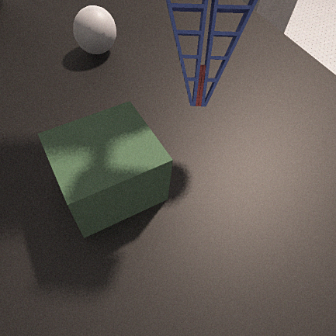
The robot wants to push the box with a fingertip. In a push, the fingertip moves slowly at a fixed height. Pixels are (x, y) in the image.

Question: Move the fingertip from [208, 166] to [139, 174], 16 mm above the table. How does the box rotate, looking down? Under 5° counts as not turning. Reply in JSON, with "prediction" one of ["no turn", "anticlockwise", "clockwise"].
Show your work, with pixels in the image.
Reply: In the image, it goes mostly left.
The center of mass is at [107, 168]. Projected to the push's height, it's at [108, 177].
The push's line passes through the center of mass.
Pushing left, through the center of mass, slides it with almost no turn.
Answer: {"prediction": "no turn"}
